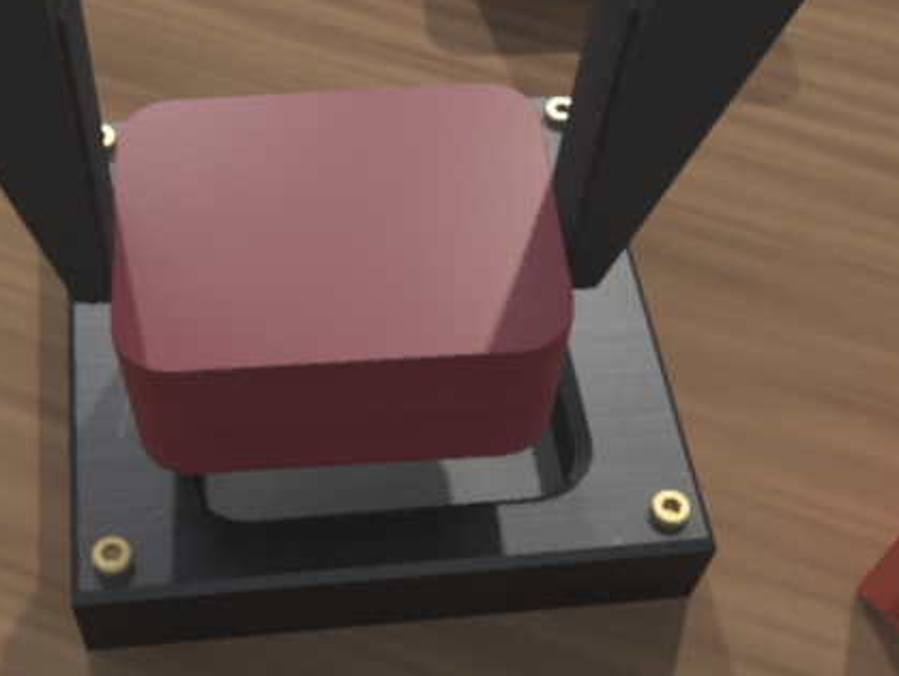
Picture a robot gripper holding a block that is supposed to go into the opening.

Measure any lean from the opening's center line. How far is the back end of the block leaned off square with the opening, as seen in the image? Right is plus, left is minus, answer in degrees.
-2°
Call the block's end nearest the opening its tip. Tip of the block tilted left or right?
Right
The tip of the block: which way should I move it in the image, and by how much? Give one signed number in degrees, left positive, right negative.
2°
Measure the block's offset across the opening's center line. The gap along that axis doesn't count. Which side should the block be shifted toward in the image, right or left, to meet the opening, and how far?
Right, 5.0 mm
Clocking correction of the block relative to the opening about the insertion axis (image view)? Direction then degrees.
CCW 3 deg
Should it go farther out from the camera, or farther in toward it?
Farther out from the camera, 3.5 mm.
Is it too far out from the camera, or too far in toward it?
Too far in toward the camera, 3.5 mm.
